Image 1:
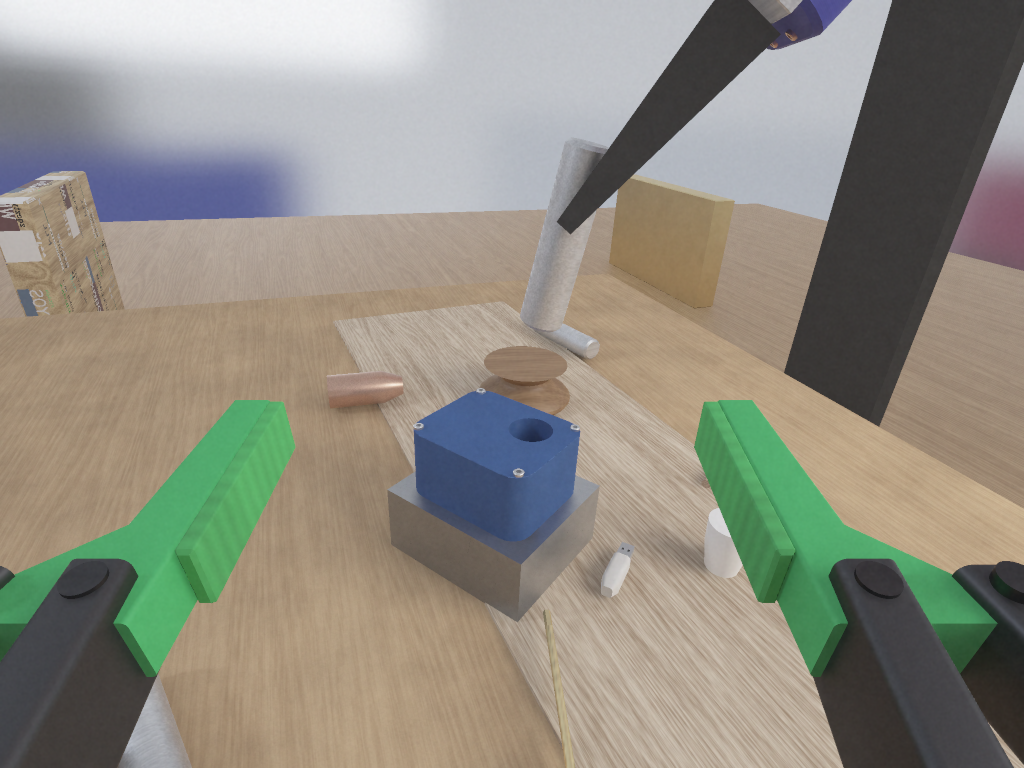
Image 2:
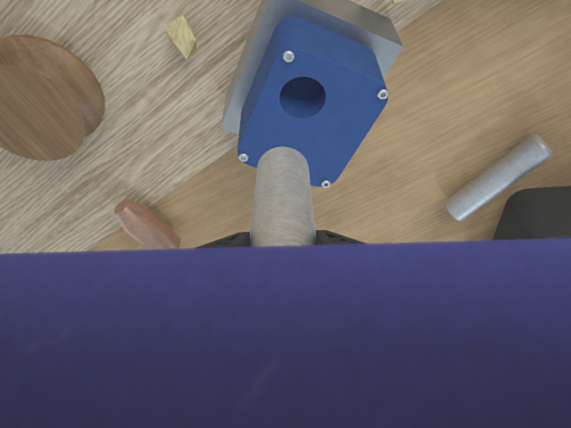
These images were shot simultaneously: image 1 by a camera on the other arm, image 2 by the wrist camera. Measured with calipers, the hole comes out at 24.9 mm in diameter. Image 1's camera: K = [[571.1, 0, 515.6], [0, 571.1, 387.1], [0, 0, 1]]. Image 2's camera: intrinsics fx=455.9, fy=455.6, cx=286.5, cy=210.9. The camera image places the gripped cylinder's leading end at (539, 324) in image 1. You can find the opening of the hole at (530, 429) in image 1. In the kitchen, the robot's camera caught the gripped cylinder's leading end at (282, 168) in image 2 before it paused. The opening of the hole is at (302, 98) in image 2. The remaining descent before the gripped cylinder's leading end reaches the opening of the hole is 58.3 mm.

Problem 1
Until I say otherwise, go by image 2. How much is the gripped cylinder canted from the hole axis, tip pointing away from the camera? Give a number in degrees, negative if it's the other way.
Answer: 11
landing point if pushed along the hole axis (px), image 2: (281, 99)
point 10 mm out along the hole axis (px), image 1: (531, 414)
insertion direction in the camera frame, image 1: [-0.04, 0.89, 0.46]
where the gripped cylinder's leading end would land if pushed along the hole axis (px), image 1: (533, 419)
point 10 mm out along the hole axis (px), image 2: (303, 108)
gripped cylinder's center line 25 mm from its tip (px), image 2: (282, 197)

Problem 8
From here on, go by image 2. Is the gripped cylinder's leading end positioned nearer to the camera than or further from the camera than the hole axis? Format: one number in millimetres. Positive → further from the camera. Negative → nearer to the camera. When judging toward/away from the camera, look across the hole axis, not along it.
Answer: 0
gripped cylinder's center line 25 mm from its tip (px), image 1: (552, 279)
